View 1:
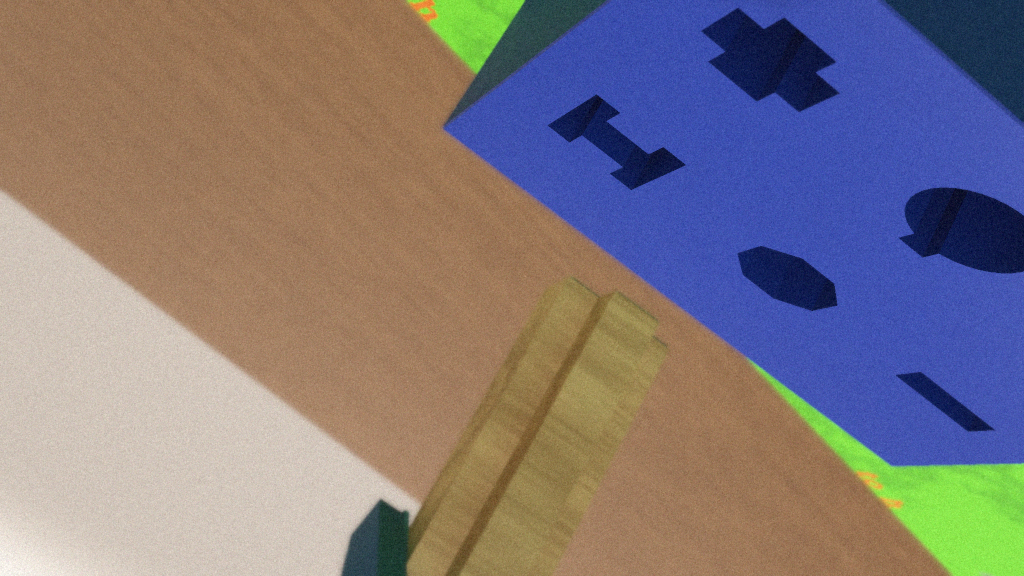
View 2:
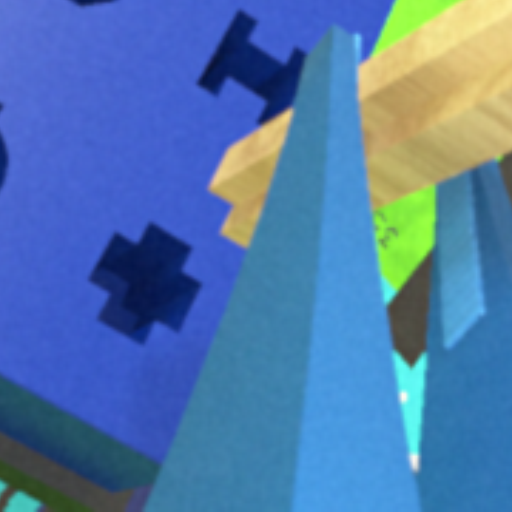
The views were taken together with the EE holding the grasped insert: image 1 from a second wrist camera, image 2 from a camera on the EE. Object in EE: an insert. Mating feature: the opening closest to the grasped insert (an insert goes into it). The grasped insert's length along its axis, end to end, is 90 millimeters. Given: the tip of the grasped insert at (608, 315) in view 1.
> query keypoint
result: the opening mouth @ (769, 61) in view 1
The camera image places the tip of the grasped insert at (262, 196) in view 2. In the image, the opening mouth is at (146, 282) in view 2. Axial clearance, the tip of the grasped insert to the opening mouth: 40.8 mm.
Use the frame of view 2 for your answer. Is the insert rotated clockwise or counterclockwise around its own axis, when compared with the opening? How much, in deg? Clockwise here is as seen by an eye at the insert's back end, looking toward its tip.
counterclockwise, 1°
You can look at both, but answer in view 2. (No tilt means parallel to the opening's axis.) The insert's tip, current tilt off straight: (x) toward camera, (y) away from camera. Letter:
y
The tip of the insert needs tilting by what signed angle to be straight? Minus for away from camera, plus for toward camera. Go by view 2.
+2°
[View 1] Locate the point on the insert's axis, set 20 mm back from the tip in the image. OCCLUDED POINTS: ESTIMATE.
(535, 450)
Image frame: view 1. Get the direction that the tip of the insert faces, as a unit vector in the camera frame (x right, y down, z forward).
[0.47, -0.80, 0.37]
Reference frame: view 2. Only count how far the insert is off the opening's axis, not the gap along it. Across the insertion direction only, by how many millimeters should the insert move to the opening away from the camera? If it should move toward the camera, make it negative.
-4.6 mm
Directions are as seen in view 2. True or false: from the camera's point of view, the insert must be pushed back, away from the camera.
False
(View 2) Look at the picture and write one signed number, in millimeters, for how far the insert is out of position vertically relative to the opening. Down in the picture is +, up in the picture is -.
-2.4 mm
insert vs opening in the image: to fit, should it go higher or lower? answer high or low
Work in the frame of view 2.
low
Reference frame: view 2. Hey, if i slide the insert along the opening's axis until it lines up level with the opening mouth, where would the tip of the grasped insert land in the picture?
(163, 255)
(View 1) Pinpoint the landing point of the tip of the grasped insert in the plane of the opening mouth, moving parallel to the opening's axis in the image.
(745, 71)
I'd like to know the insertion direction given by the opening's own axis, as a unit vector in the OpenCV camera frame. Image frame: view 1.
[0.48, -0.81, 0.33]
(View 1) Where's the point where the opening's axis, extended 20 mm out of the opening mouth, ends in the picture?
(704, 179)
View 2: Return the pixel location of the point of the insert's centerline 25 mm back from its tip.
(337, 156)
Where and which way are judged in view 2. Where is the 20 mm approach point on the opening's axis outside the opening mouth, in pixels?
(190, 256)
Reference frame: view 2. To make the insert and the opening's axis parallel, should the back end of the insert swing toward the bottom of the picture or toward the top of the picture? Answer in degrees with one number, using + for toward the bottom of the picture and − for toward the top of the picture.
-1
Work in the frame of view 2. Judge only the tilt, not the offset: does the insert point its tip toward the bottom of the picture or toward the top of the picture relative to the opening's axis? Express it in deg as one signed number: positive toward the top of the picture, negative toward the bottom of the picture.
1
